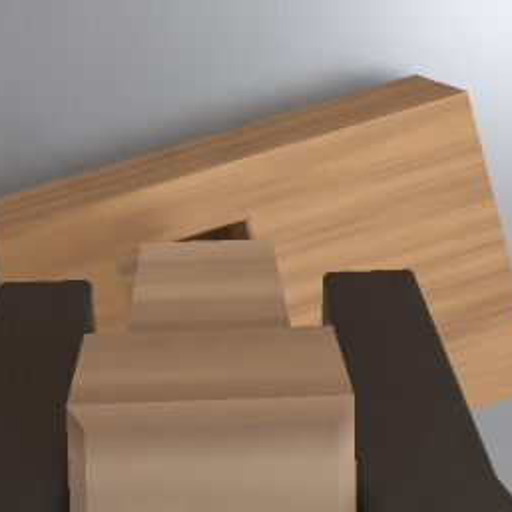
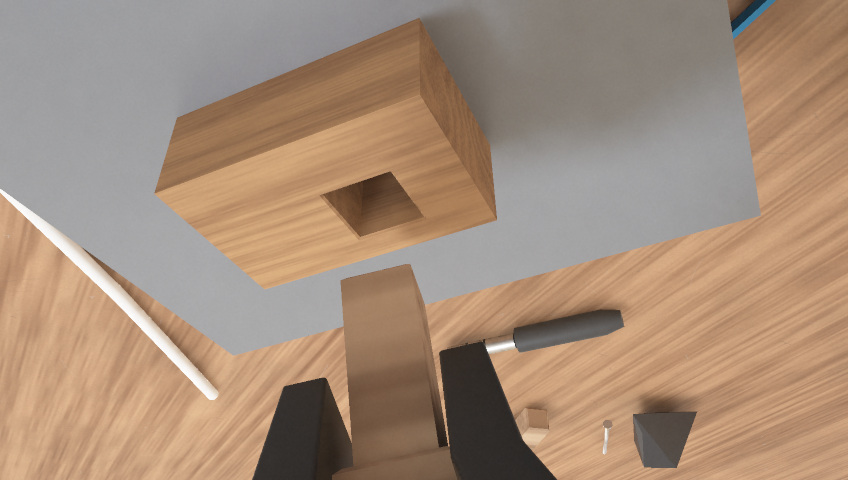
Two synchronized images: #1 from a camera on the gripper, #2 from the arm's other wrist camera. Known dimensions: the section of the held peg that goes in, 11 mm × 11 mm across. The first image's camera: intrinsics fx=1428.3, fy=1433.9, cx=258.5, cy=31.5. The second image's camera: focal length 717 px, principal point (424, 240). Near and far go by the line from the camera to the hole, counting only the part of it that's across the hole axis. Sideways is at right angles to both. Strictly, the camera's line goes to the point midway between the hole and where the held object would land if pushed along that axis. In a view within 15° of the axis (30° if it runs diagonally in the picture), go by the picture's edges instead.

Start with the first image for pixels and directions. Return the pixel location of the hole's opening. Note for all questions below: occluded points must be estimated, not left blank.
(199, 302)
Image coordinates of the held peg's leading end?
(208, 302)
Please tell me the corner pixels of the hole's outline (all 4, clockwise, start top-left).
(118, 259), (245, 220), (279, 344), (153, 384)
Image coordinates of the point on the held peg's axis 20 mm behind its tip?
(210, 382)
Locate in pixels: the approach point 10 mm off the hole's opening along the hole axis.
(214, 330)
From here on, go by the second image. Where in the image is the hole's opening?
(374, 207)
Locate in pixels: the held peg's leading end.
(383, 288)
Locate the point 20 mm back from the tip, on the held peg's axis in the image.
(397, 401)
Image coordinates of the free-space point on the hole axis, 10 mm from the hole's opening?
(372, 255)
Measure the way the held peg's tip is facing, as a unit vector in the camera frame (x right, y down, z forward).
[-0.13, -0.74, 0.66]
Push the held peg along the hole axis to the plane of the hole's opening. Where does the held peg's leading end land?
(385, 220)
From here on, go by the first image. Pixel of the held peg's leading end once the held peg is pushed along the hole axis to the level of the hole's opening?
(187, 265)
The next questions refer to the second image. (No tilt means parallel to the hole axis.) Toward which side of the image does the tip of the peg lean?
Left
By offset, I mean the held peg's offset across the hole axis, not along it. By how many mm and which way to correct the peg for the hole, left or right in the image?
2.0 mm left
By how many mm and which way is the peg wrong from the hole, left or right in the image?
2.0 mm right
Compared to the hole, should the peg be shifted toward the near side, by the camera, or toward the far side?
Toward the near side, 3.2 mm.
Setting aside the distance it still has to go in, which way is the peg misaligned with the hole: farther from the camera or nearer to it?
Farther
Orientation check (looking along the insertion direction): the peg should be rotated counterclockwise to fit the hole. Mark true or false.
True
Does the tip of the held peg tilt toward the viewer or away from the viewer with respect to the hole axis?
away
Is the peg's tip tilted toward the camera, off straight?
No.
